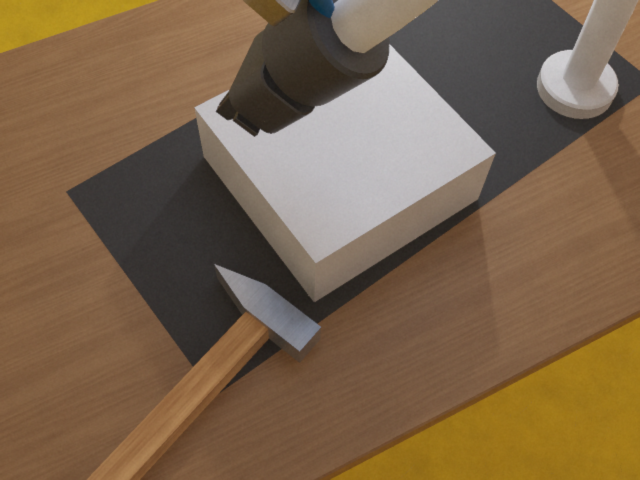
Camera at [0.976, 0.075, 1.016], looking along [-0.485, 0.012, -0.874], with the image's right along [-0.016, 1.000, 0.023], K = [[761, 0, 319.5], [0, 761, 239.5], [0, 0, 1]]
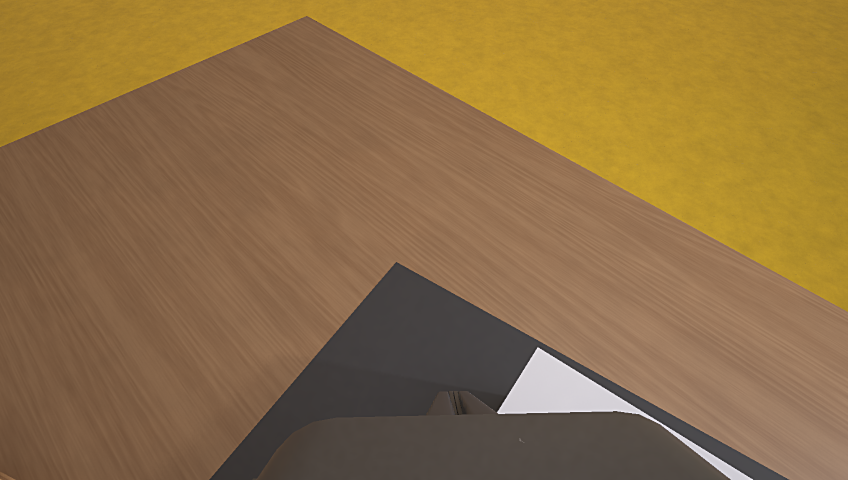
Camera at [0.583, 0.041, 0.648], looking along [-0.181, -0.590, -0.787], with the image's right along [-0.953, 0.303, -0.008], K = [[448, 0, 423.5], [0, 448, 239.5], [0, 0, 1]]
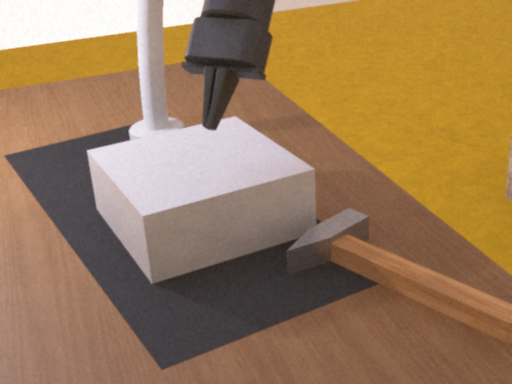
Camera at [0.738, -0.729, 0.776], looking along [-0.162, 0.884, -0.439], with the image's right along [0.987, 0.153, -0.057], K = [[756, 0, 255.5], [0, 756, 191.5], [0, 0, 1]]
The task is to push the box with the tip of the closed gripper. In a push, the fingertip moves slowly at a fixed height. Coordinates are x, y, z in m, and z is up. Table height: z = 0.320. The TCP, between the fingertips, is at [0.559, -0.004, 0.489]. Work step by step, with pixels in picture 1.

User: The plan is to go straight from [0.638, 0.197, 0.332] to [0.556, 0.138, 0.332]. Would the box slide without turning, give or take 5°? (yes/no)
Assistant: Center of mass: [341, 154]
Path: [431, 278] to [371, 207]
The line of the push goes through the center of mass.
That leaves almost no lever to turn it.
Answer: yes
